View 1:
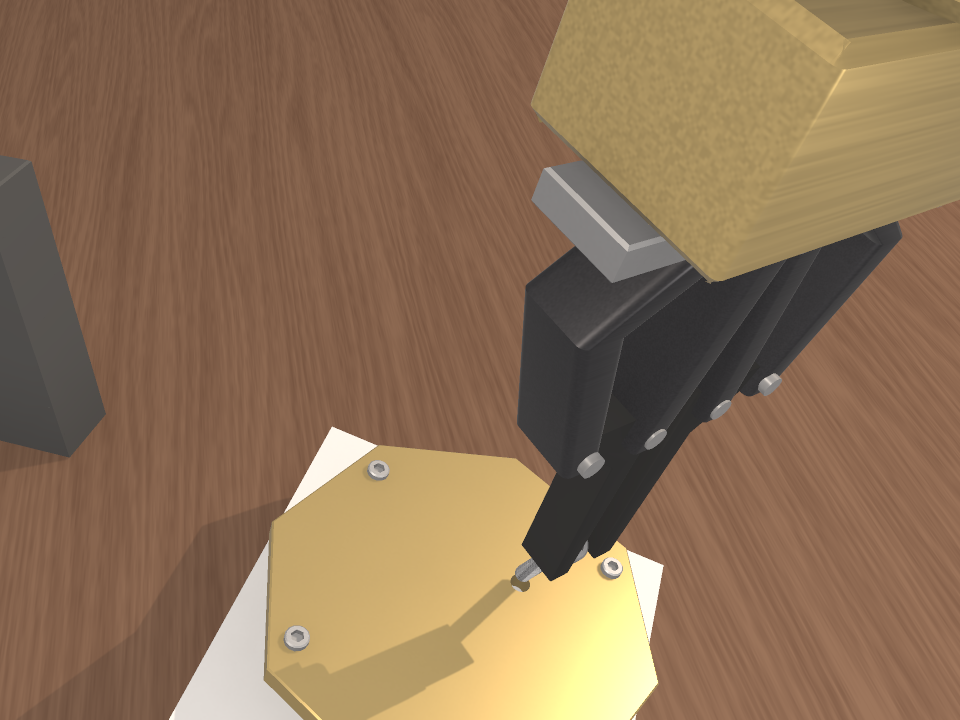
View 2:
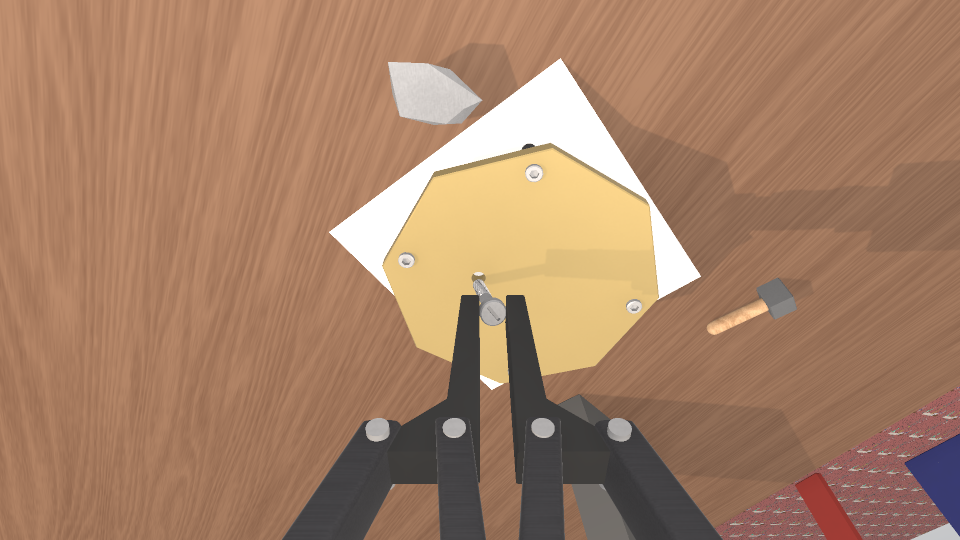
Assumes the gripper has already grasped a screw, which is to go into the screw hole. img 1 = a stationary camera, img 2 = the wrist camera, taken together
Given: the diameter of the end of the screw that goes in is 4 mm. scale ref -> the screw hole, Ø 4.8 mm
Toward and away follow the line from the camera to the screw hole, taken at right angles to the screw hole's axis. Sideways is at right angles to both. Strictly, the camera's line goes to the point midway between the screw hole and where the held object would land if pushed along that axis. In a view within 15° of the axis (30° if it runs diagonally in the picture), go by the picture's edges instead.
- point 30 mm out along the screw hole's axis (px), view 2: (478, 336)
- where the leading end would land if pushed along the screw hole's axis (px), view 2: (478, 279)
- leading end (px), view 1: (522, 573)
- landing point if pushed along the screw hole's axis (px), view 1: (518, 580)
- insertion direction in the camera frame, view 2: [0.00, -0.53, 0.85]
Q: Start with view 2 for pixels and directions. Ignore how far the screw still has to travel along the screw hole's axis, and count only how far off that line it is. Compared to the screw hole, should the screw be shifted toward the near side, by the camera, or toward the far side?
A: Toward the near side, 1 mm.
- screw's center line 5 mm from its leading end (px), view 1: (530, 568)
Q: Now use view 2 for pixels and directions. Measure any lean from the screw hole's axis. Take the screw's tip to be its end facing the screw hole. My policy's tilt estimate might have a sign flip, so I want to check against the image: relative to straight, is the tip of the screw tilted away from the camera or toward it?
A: The tip is tilted away from the camera.
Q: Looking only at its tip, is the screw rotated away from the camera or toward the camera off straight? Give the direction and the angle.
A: Away from the camera, 18°
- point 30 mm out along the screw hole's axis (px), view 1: (562, 506)
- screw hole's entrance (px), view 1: (520, 583)
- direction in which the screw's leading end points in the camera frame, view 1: [-0.32, 0.40, 0.86]
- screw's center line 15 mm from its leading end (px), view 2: (485, 298)
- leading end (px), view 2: (478, 284)
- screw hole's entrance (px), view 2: (478, 278)
